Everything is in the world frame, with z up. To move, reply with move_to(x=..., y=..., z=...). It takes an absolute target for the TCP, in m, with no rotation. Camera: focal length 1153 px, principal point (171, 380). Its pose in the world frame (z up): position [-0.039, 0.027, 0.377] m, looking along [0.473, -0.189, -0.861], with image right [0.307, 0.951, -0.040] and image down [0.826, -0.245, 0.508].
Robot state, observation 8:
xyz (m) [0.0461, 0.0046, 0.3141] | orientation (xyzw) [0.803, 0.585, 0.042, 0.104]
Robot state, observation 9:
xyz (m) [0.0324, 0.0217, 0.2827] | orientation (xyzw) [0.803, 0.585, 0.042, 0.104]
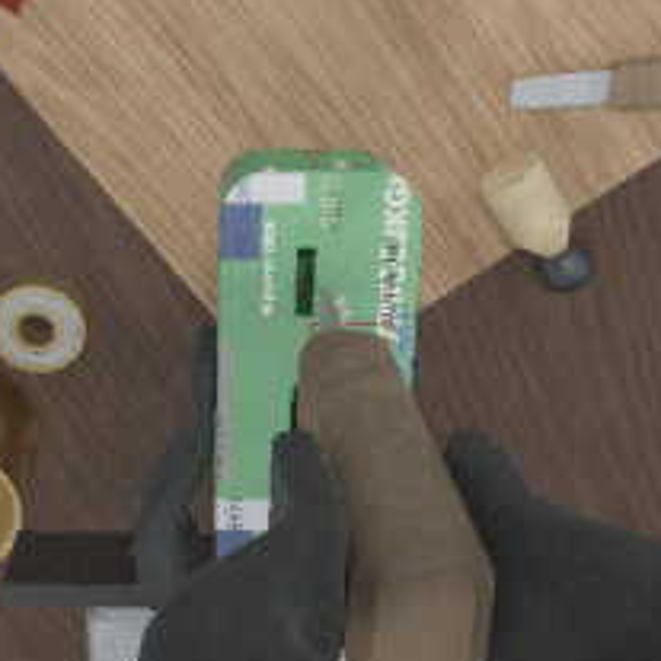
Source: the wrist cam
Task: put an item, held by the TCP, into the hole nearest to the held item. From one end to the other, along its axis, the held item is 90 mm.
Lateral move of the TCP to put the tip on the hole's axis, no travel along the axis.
move_to(x=0.0344, y=0.0212, z=0.2832)

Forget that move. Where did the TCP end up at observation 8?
[0.0461, 0.0046, 0.3141]

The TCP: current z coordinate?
0.2827
